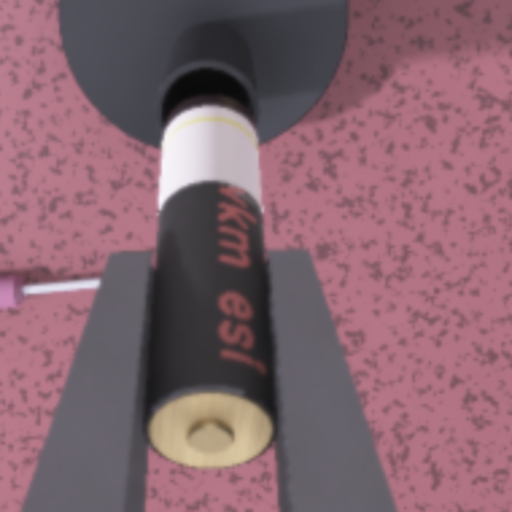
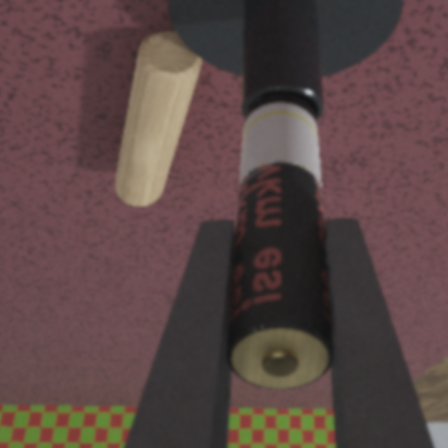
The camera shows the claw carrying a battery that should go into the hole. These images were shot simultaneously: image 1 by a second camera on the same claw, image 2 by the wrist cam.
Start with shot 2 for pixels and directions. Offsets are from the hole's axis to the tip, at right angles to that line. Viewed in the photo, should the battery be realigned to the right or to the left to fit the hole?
Right
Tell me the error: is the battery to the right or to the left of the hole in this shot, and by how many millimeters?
To the left, 0.7 millimeters
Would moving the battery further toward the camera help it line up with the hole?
No
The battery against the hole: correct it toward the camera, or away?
away
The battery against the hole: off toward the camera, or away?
toward the camera
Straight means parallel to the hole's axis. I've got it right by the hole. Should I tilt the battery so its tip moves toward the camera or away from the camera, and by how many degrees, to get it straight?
Tip toward the camera, 20°
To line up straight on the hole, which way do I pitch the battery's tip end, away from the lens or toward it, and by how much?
Toward the lens, 20°
